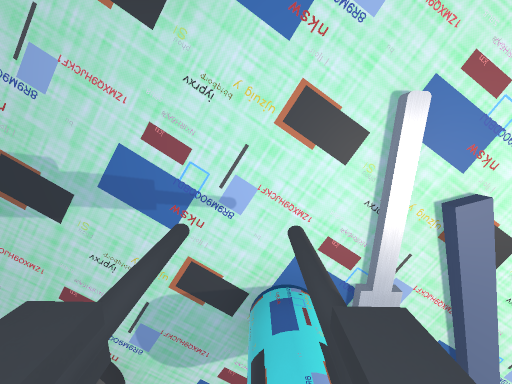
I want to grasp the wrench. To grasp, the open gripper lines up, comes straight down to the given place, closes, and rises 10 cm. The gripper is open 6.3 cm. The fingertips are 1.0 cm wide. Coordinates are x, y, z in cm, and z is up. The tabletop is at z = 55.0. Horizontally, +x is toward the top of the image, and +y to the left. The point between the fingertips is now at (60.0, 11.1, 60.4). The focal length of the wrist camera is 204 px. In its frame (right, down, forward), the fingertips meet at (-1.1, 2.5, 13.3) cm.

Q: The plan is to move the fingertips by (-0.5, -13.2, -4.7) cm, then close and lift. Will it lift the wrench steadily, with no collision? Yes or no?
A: Yes
